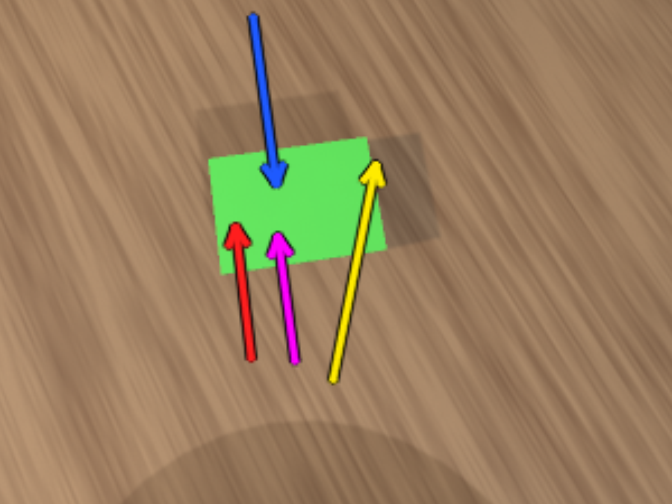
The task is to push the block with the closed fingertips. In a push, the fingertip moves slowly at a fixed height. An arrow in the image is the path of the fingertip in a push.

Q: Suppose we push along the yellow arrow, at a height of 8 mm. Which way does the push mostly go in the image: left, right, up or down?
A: up

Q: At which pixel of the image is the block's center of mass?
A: (295, 206)

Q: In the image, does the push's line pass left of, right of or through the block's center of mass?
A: Right of it

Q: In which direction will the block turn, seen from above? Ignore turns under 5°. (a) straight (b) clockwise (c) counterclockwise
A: c
